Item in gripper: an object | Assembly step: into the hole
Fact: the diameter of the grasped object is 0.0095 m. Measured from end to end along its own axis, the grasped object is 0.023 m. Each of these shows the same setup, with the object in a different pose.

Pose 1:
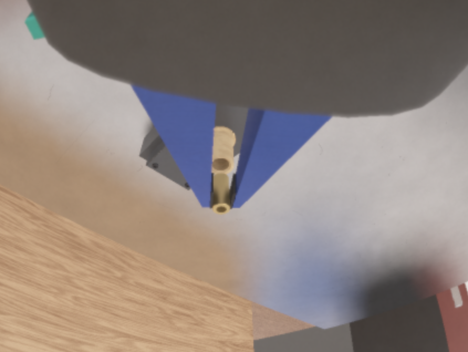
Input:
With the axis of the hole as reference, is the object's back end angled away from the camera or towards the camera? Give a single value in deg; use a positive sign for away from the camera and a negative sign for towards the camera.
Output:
0
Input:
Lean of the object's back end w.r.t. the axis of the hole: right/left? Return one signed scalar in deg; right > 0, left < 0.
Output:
0
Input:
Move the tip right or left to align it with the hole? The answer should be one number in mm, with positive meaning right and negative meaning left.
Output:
0.0

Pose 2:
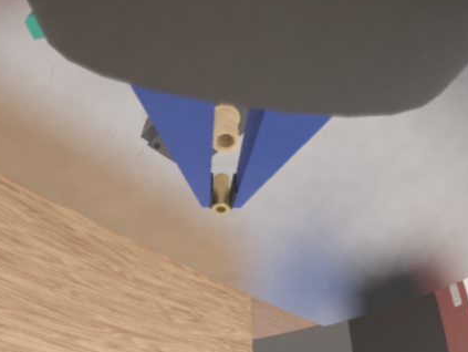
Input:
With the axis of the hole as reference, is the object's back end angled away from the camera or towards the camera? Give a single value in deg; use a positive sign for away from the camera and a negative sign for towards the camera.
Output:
0
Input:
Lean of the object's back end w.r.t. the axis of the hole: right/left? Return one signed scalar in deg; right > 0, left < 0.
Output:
-2
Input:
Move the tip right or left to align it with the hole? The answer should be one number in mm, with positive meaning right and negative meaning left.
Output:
2.6

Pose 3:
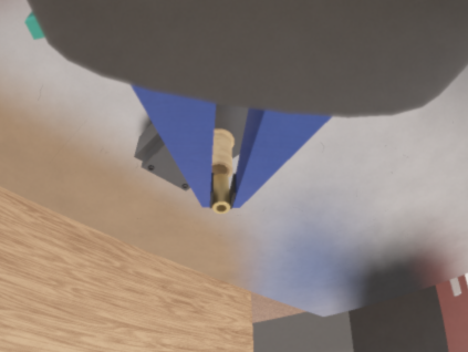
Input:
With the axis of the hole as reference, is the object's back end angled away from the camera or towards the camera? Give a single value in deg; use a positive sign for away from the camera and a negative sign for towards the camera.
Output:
-8
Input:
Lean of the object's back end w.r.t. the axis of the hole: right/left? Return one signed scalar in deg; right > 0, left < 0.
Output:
0
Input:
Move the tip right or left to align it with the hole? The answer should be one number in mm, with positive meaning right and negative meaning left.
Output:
-1.2

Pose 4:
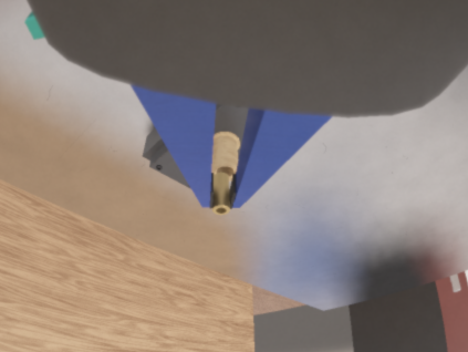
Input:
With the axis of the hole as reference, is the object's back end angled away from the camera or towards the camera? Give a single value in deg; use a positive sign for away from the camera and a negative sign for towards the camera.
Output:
0
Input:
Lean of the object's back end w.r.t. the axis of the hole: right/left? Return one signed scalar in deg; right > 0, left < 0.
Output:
0
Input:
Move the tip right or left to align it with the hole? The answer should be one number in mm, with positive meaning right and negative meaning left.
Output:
2.6

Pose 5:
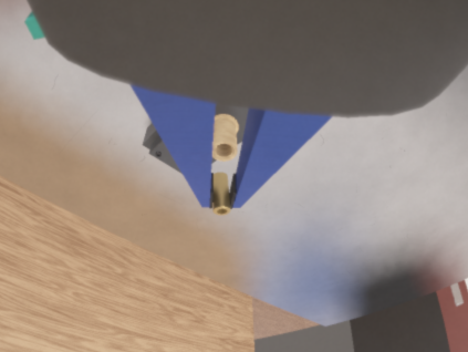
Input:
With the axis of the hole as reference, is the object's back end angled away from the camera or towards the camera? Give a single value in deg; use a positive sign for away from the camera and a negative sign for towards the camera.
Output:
9
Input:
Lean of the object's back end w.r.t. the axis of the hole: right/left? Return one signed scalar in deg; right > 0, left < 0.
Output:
2
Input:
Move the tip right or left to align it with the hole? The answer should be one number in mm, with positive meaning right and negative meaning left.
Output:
3.0

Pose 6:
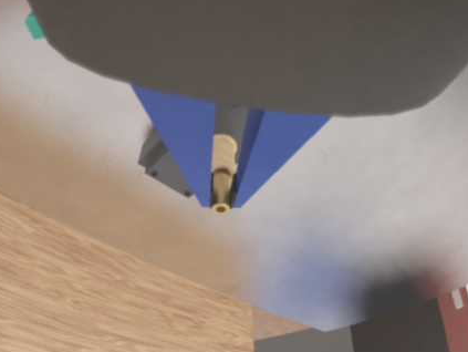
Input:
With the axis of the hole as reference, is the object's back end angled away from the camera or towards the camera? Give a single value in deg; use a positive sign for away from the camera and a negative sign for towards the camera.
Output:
0
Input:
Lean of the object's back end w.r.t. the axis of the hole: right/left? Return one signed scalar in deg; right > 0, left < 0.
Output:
-2
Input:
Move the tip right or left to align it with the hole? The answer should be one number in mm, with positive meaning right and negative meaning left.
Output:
0.0

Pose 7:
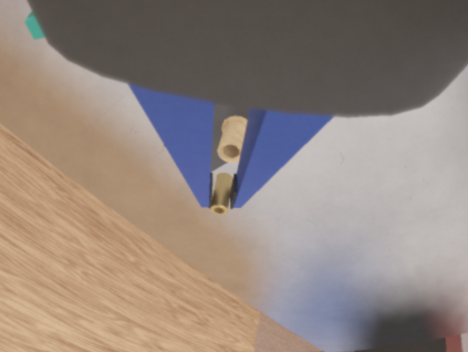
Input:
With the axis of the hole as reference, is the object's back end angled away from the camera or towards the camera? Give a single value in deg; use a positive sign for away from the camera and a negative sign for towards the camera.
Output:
6
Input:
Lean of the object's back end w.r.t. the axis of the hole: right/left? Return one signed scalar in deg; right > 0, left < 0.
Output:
4

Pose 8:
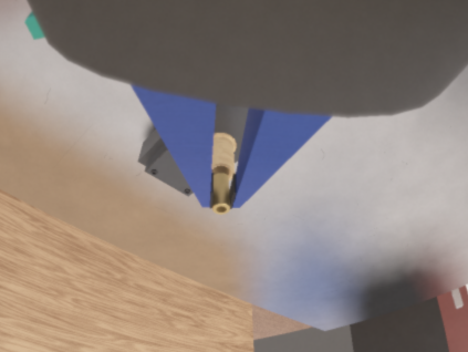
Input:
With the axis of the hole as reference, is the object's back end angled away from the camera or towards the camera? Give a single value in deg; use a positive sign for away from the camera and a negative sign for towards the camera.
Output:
0
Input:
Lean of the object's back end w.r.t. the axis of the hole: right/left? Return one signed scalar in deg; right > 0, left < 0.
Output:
0
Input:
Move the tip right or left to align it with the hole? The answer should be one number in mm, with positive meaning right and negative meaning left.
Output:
0.1
